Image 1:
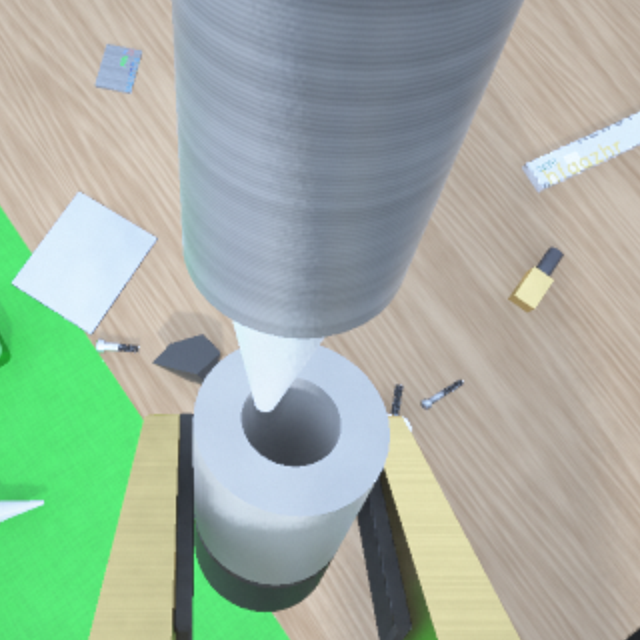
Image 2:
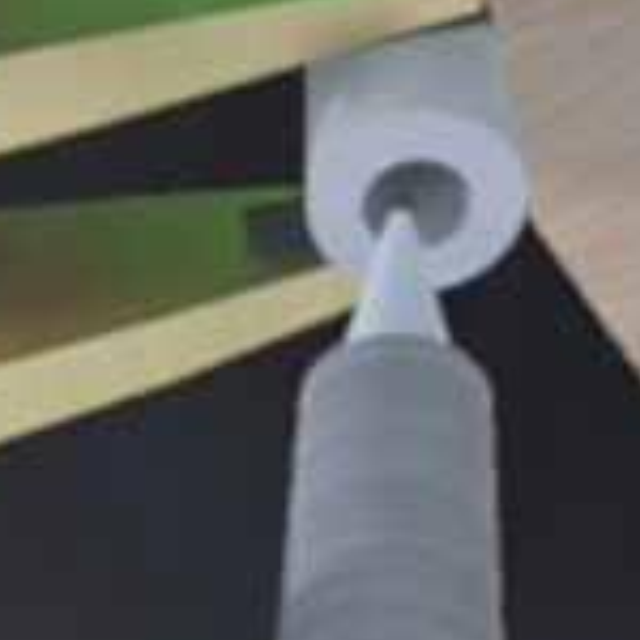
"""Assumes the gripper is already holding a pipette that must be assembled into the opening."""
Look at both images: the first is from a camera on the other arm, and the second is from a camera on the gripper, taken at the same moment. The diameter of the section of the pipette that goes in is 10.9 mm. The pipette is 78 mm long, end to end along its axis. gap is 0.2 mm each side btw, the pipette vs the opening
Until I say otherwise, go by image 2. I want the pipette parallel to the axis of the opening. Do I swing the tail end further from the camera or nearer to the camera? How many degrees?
1 degree further
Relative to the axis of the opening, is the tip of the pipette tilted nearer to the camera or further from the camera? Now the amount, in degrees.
1 degree further
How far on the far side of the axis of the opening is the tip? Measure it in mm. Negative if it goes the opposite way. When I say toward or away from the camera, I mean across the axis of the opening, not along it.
-3.7
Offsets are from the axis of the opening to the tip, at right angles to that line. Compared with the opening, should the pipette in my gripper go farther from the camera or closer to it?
It should go farther from the camera.
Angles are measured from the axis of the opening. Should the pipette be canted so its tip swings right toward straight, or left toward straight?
Left
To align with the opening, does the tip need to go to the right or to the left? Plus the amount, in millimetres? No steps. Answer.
1.7 mm right
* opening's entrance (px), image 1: (291, 419)
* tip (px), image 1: (265, 402)
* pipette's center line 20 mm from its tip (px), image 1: (285, 291)
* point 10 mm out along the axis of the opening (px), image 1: (302, 373)
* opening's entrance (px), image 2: (416, 205)
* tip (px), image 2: (400, 220)
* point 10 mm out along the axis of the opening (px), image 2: (422, 266)
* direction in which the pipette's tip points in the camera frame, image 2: [0.11, -0.70, 0.71]
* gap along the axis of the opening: 7.1 mm
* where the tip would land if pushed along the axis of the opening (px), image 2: (396, 178)
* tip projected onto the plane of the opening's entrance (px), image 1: (259, 433)
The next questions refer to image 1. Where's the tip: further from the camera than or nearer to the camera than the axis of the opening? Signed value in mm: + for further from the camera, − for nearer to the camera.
-2.6
